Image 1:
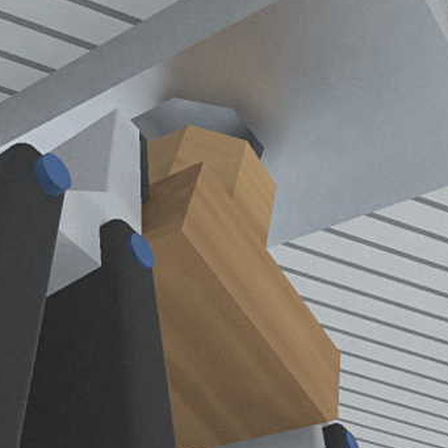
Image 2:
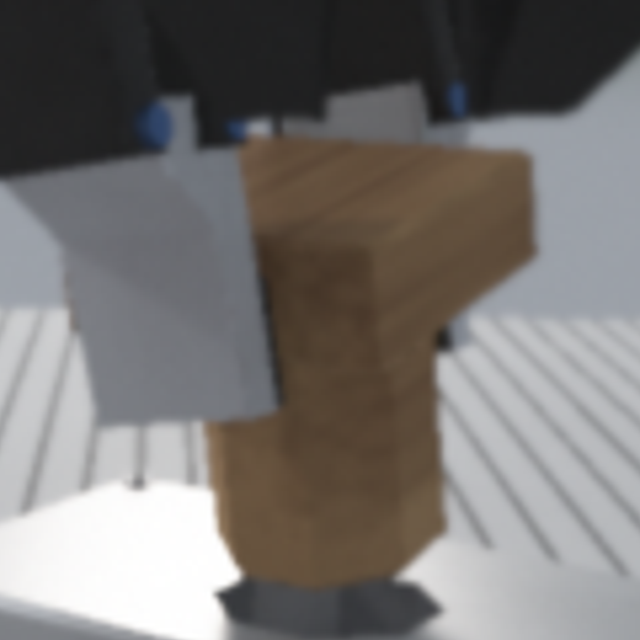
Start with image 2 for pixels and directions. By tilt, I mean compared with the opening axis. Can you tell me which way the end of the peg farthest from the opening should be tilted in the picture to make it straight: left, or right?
Right
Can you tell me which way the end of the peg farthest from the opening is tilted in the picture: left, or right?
Left
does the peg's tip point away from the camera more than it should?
yes
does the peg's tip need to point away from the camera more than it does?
no
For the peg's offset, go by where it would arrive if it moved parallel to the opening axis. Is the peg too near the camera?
No
